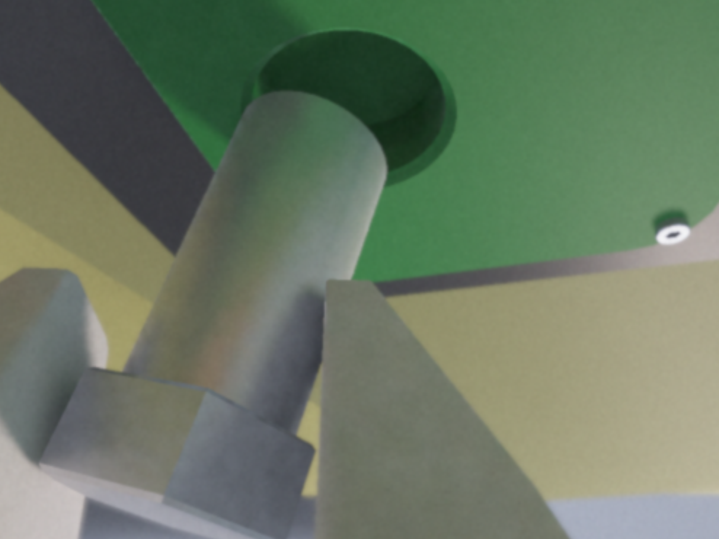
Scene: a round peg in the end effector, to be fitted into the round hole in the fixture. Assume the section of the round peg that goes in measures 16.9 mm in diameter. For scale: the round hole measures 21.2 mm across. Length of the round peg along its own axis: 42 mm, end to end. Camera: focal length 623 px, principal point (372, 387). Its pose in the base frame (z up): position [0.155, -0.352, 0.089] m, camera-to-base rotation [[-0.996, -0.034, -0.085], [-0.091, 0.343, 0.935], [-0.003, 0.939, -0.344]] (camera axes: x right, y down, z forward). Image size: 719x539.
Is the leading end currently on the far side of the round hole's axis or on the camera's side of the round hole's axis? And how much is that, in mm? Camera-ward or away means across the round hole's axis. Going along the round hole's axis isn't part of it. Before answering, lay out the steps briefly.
Leading end at (313, 154), round hole at (349, 122)
Gap along the axis ≈ 2.5 mm
Pushed straight in, it lands at (314, 136)
Its miss has a component of 16.5 px away from the camera
Scale that way ≈ 6.56 px/mm
Offset = 16.5 / 6.56 = 2.5 mm
So: 2.5 mm to the far side
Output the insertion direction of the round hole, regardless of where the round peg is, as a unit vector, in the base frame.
[0.00, 0.00, -1.00]
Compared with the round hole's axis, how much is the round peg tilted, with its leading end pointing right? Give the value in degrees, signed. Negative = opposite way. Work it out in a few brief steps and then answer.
Leading end at (313, 154)
30 mm back along its center line: (215, 395)
If it were straight, that would be at (302, 410)
The difference has a component of 87.3 px left
At about 10.67 px/mm, that's 87.3 / 10.67 = 8.2 mm
Its tail end leans asin(8.2 / 30) = 16° that way, so its leading end points right
So: +16
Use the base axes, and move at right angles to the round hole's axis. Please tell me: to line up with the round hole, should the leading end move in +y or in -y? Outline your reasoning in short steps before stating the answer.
Move right ≈ 3.8 mm, along [-1.00, -0.01, 0.00]
Move away from the camera ≈ -2.5 mm, along [-0.01, 1.00, 0.00]
y: 3.8 × -0.01 + -2.5 × 1.0 = -2.5 mm
So: -y
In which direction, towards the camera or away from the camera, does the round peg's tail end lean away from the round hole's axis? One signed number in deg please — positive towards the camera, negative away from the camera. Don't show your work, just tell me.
0
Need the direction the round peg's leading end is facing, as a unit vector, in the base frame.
[-0.27, 0.00, -0.96]
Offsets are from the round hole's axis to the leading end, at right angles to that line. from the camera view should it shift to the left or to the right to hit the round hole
to the right
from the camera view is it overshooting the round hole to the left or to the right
to the left
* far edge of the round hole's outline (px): (345, 184)
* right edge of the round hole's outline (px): (444, 128)
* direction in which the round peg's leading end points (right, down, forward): [0.27, -0.89, 0.36]
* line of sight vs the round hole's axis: 47°
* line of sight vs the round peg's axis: 52°
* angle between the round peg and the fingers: 21°
